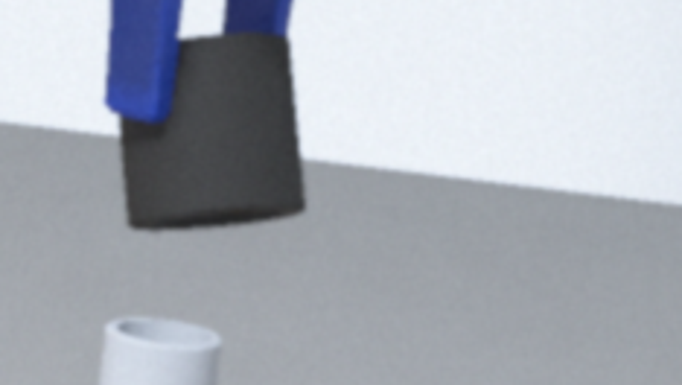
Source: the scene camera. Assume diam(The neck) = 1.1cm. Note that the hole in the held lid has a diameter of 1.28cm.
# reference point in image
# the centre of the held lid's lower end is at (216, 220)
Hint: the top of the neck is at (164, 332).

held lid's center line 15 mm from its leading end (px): (202, 64)
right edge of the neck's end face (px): (222, 339)
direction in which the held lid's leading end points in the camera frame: [0.09, 0.99, -0.06]
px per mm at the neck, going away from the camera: 2.4
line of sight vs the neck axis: 77 degrees
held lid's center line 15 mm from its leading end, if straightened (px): (237, 64)
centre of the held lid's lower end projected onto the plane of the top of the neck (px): (203, 321)

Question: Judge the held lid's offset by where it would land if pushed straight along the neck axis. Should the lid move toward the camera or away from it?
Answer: toward

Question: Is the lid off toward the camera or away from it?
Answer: away

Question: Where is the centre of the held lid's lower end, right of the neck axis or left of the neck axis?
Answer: right

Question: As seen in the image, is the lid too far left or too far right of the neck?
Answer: Too far right

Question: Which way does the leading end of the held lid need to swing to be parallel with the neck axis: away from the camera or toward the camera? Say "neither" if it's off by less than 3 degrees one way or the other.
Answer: away

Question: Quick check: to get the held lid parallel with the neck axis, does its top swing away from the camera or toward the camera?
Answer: toward
